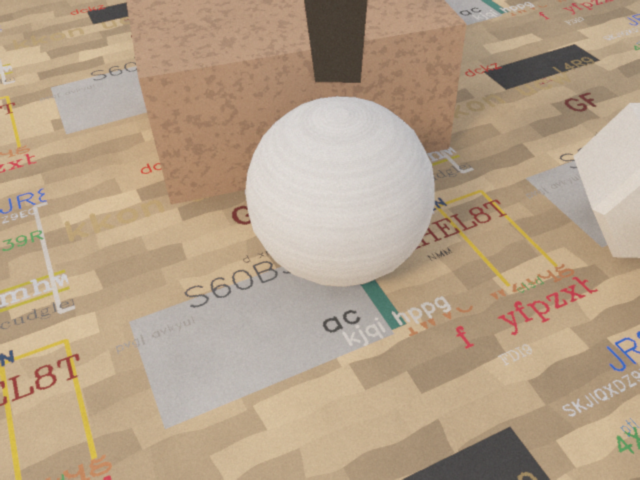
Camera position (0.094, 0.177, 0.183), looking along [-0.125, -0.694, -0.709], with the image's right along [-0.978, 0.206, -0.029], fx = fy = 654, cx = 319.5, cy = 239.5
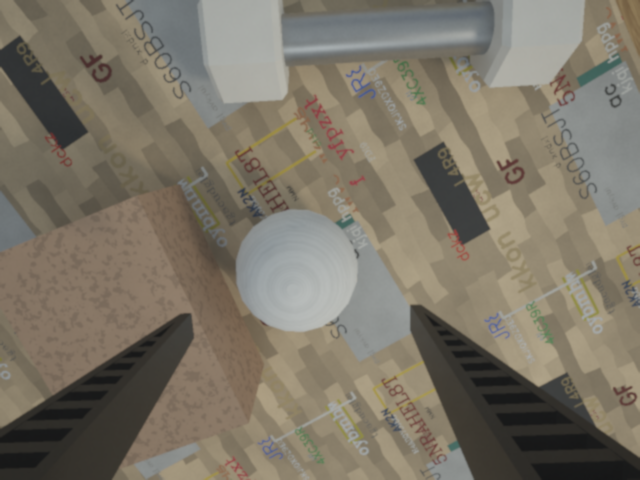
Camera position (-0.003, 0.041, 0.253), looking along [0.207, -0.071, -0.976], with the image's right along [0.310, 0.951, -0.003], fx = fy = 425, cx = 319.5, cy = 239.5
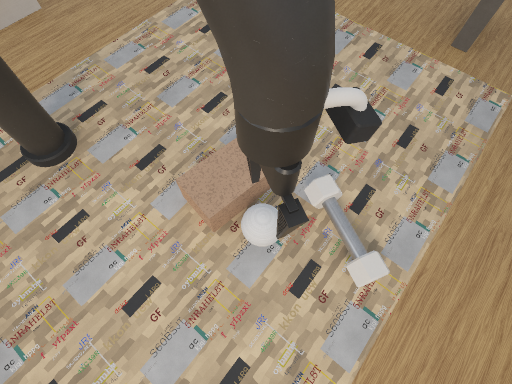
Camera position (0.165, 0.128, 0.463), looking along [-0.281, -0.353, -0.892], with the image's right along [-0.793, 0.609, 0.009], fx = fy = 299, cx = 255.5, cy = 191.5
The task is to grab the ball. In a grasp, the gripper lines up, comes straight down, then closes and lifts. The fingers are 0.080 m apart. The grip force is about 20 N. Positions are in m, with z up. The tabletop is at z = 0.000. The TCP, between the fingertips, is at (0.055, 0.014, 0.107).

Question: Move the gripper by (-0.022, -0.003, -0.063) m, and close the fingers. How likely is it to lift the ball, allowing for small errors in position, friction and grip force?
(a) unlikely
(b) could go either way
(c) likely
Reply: a

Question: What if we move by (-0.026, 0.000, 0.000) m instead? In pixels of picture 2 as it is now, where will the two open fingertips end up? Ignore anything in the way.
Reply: (165, 260) and (390, 252)

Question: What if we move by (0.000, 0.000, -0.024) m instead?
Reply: (209, 301) and (398, 294)
